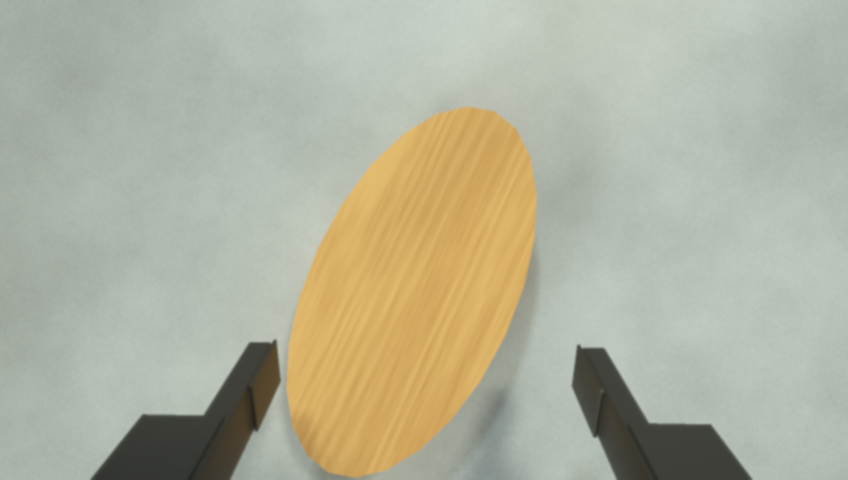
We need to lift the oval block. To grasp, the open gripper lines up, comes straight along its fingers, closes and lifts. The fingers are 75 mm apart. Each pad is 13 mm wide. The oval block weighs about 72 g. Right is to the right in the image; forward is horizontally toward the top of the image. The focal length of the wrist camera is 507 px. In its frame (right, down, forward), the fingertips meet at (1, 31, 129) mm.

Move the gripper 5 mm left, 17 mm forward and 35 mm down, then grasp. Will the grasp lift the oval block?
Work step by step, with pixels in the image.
Open fingertips: (295, 280) and (527, 284)
Their height above the table: 7 mm
Way in: clear.
The fingers overlap it by 17 mm from their tips.
Width at the pads: 68 mm
Once gripped, the pads press on it about 10° from head-on.
Weight: about 72 g
Center of mass: (412, 288)
The pads can hold that.
Answer: Yes.
